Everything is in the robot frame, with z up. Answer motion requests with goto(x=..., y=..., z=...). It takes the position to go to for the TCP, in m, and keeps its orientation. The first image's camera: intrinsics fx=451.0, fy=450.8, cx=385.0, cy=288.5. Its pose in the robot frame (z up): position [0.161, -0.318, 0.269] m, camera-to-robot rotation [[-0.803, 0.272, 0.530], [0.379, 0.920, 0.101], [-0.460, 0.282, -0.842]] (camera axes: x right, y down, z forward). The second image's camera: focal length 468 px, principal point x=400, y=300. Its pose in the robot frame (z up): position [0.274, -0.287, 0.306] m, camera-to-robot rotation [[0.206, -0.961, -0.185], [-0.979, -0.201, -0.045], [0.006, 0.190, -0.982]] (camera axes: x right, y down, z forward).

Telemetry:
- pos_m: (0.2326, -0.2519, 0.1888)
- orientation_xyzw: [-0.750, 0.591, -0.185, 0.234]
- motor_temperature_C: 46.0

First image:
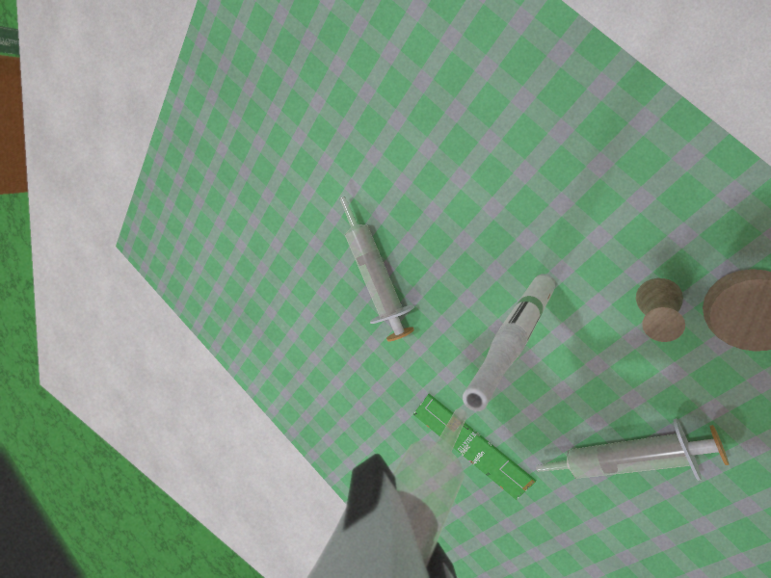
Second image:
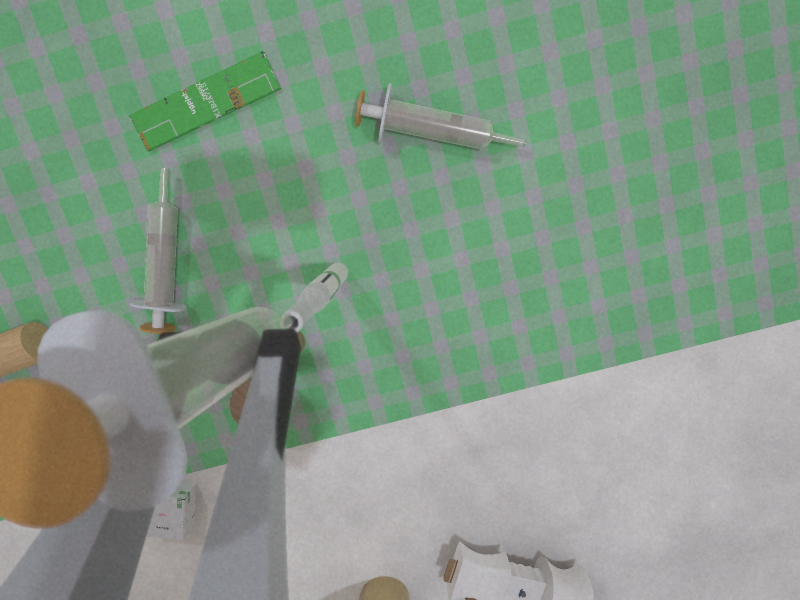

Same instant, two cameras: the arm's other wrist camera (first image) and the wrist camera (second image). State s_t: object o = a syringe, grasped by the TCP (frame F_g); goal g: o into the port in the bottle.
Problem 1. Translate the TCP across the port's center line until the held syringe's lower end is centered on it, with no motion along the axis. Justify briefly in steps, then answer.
Now at (0.2326, -0.2519, 0.1888)
Move by (-0.0024, -0.0003, 0.0000)
x: 0.2326 - 0.0024 = 0.2302
y: -0.2519 - 0.0003 = -0.2522
z: 0.1888 + 0.0000 = 0.1888
So: goto(x=0.2302, y=-0.2522, z=0.1888)

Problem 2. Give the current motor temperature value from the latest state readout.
46.0 C
